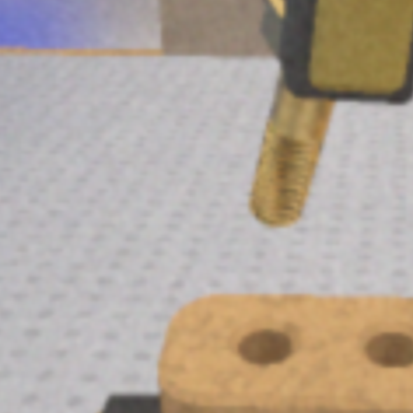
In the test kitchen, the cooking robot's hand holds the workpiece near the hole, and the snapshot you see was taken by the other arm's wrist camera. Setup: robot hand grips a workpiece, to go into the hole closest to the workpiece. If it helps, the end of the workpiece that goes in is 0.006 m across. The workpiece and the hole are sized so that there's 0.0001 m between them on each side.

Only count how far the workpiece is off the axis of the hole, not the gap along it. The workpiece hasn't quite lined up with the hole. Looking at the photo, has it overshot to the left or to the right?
It has overshot to the right.
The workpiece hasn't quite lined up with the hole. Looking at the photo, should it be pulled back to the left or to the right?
It should be pulled back to the left.
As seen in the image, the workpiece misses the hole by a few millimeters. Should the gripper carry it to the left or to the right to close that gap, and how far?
To the left, 2 mm
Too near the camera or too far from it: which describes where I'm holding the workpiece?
Too far from it.
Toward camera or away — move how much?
4 mm toward the camera.
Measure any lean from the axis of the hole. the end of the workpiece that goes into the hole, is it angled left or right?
left
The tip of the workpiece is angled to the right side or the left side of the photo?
It is angled to the left side.
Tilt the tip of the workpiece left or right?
Right
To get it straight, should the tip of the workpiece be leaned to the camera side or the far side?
Lean it 17° to the camera side.
